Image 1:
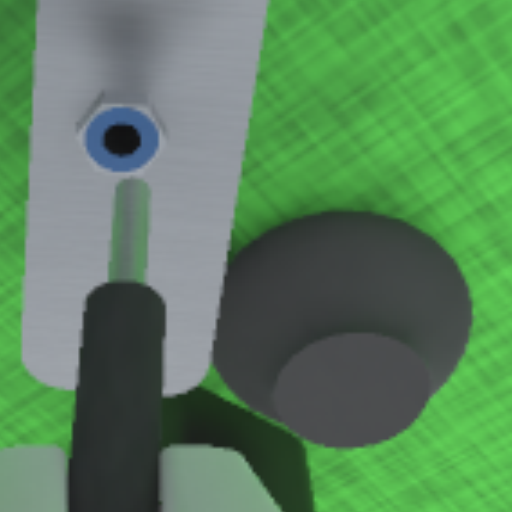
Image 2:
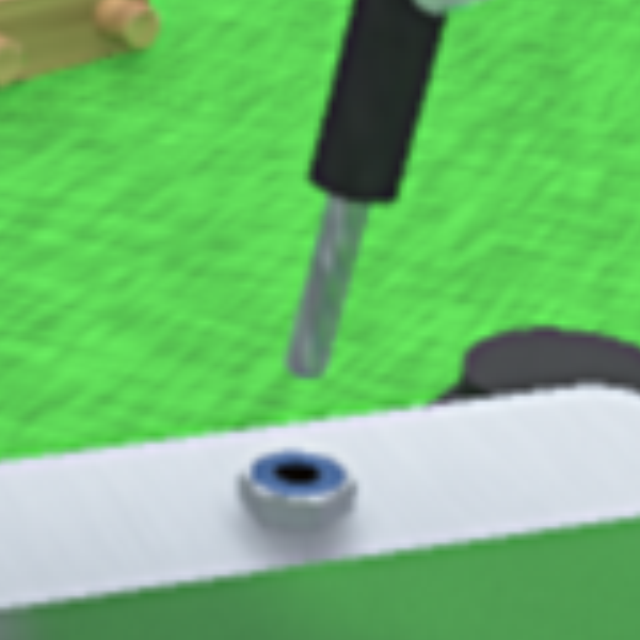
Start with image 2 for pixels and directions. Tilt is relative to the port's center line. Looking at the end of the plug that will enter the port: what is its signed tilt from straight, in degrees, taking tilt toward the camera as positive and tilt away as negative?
3°
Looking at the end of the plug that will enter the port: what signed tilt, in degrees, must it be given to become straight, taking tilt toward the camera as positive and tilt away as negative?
-3°
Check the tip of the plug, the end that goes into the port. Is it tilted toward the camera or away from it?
Toward the camera
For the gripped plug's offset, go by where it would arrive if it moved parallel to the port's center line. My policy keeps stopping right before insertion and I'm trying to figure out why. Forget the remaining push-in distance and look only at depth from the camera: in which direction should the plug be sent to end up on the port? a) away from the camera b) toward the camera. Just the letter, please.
b
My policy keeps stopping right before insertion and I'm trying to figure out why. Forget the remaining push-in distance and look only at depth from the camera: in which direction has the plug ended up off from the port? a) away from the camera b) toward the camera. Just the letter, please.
a
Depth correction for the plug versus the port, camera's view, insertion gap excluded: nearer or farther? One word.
nearer
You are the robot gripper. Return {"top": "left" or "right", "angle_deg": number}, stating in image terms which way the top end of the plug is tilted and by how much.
{"top": "right", "angle_deg": 11}
